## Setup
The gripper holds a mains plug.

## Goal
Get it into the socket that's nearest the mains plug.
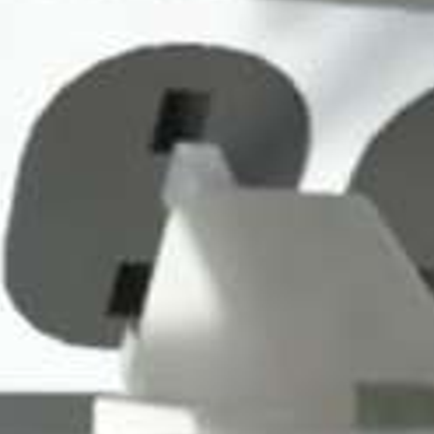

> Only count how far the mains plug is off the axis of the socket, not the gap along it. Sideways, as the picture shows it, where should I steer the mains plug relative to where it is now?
Further right
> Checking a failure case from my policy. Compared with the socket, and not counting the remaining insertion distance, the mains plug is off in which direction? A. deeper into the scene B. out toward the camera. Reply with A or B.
B
